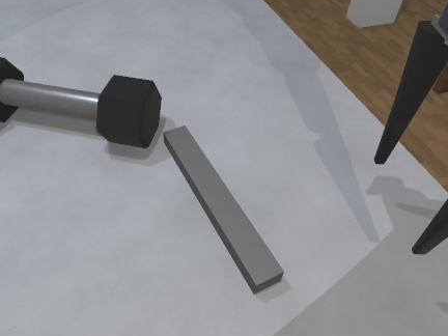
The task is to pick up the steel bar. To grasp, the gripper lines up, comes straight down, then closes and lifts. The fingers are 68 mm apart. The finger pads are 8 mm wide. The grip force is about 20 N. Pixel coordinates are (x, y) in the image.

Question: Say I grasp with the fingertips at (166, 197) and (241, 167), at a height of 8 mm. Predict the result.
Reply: It's held firmly, and lifts cleanly.
